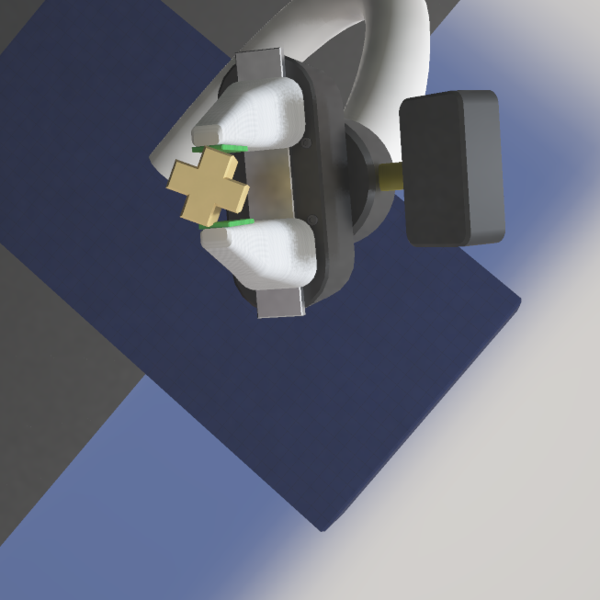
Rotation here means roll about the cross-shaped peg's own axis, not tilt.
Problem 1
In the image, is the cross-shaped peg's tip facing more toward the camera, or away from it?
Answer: toward

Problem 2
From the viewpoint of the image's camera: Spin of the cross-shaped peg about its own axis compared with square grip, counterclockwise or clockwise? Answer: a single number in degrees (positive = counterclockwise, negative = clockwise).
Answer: -24.4
